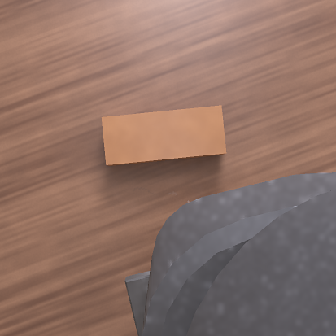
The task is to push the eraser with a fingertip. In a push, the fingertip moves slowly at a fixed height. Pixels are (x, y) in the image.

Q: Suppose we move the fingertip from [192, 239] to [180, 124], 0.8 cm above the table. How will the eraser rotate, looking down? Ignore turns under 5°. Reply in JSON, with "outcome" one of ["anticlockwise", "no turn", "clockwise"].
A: {"outcome": "anticlockwise"}
